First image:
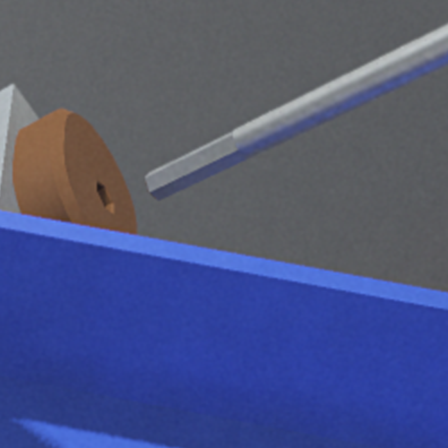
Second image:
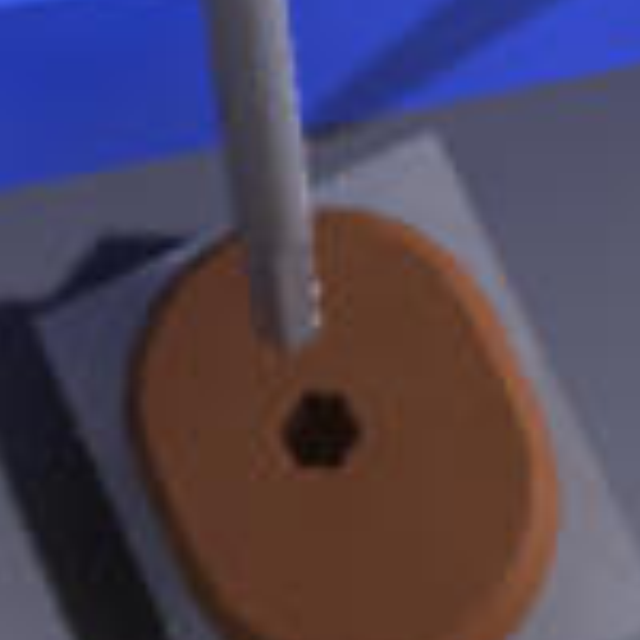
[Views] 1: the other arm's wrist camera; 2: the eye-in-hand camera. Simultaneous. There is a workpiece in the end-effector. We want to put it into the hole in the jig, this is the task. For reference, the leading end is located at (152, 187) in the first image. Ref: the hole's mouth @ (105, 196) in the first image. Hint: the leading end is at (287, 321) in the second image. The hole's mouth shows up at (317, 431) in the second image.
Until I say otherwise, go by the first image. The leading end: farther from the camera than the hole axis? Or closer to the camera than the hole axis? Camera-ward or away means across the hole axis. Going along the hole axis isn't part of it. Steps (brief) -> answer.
The first image: leading end at (152, 187), hole at (105, 196)
The second image: leading end at (287, 321), hole at (317, 431)
Let g be the gap along the axis, d the offset away from the first image's camera, and s the offset downward in the first image
s ≈ 1.3 mm
In the first image it looks 4.6 mm out along the axis: 0.96 g + 0.28 d = 4.6
In the second image it looks 5.0 mm out along the axis: 0.25 g - 0.88 d + 0.41 s = 5.0
Solving: g = 5.8 mm, d = -3.4 mm
=> closer
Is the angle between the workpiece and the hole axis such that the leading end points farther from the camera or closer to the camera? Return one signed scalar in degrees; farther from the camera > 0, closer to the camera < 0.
10
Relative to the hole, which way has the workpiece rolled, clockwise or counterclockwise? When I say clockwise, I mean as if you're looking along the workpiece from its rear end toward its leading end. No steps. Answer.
clockwise
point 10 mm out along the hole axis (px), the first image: (192, 155)
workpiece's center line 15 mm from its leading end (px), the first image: (291, 120)
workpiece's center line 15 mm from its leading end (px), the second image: (265, 168)
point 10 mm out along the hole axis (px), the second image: (298, 376)
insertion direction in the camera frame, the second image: [0.00, 0.42, 0.91]
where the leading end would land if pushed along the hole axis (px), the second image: (298, 354)
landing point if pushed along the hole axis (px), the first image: (101, 211)
